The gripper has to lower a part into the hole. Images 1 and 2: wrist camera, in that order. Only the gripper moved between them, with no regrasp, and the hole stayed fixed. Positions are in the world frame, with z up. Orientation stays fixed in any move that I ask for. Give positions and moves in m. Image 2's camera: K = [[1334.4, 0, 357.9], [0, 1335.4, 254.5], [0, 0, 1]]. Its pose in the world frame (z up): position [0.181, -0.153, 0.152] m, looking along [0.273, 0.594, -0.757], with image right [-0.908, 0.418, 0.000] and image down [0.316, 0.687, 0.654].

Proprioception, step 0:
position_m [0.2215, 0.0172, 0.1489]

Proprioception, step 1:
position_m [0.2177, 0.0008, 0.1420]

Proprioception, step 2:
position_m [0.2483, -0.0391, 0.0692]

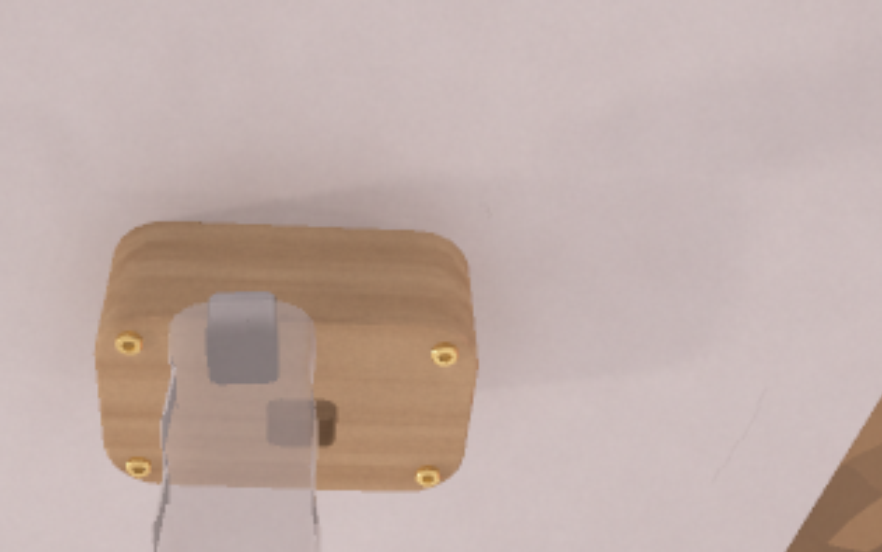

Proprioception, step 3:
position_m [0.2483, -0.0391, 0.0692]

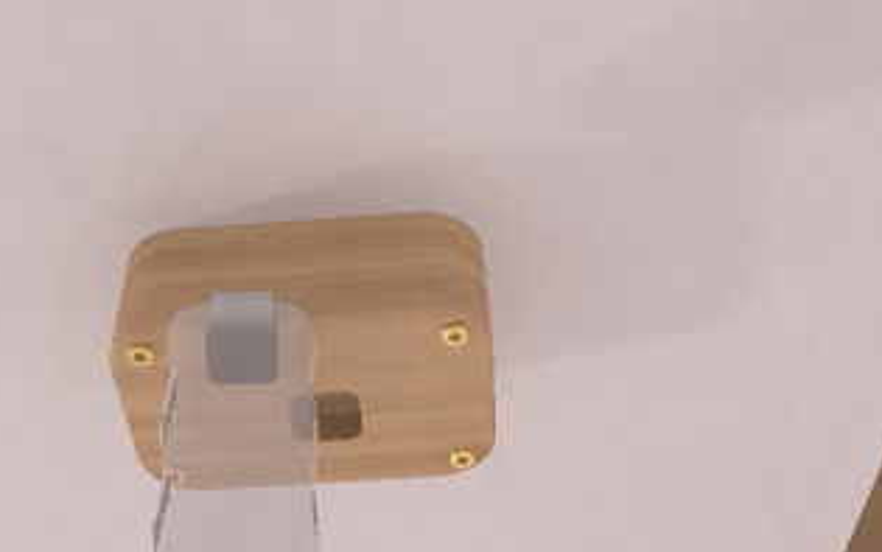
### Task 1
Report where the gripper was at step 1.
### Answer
[0.2177, 0.0008, 0.1420]
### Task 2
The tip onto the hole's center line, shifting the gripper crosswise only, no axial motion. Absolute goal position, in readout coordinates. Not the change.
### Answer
[0.2487, -0.0119, 0.0692]
